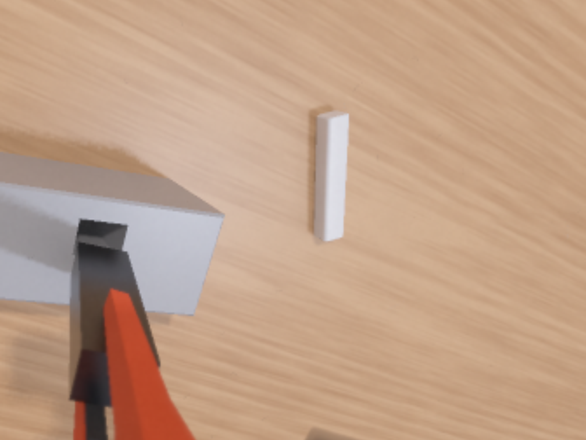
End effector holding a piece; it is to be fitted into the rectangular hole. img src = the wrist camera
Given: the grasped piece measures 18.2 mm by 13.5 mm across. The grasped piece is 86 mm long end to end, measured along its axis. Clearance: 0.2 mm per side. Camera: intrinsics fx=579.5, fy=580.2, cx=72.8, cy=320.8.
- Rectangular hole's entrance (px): (100, 240)
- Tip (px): (98, 264)
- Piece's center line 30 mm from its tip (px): (102, 293)
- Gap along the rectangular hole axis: 4.8 mm
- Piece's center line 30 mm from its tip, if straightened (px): (123, 298)
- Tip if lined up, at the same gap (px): (103, 244)
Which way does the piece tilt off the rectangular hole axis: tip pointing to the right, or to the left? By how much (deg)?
Right, 13°
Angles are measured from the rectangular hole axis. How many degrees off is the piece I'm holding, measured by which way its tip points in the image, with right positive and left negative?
13°
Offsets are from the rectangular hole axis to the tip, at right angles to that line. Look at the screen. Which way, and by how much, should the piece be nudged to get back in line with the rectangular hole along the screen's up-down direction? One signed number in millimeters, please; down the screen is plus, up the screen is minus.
-7.5 mm
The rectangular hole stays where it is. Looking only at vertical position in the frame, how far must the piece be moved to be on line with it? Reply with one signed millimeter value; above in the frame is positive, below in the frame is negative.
+7.5 mm
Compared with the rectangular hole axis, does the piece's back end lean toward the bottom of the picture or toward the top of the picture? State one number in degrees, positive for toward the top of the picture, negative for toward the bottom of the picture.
4
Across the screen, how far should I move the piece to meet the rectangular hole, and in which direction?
1.7 mm to the right
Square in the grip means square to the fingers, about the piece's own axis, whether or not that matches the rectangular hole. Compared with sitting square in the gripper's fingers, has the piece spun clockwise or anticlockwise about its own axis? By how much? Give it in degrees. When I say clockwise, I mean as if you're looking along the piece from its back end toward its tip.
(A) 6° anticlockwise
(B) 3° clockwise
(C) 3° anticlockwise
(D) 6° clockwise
A
